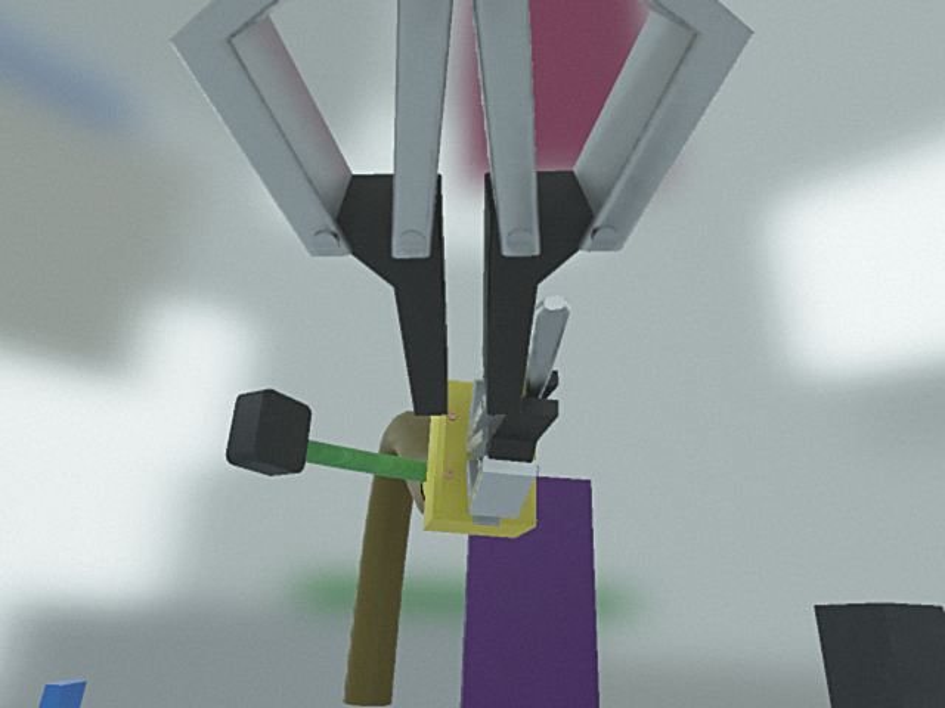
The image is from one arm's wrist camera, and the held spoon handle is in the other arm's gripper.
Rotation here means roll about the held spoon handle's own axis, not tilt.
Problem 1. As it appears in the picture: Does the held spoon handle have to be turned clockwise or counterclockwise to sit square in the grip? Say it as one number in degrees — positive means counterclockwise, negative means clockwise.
-11.0
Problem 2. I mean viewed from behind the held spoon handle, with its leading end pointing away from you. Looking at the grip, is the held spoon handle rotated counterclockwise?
No
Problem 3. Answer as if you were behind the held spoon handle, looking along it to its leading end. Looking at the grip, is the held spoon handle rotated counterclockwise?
No
